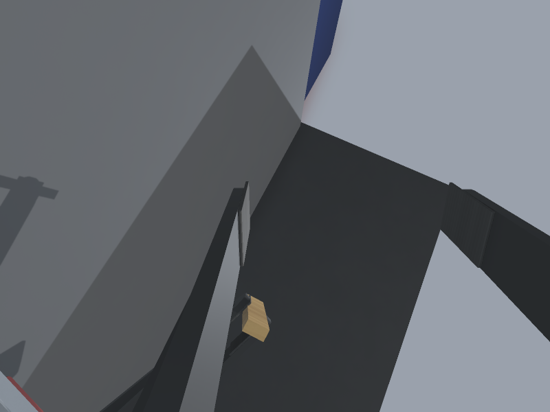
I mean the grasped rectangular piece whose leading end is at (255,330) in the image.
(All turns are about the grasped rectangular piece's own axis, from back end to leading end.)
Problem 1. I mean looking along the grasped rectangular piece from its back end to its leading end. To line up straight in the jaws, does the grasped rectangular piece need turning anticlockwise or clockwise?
Anticlockwise

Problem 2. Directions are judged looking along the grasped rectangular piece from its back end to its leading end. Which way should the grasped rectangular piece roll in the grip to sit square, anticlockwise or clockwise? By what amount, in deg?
20° anticlockwise

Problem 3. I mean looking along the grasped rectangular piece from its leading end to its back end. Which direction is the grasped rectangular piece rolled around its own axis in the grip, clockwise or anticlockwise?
Anticlockwise
